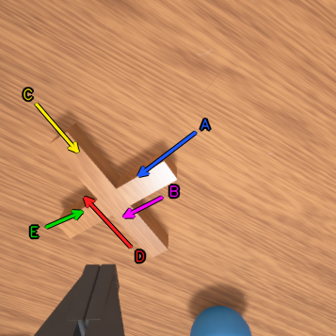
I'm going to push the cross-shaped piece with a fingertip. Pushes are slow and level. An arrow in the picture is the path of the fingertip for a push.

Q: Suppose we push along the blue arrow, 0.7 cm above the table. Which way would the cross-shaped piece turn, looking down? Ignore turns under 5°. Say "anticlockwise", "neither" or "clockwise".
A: neither
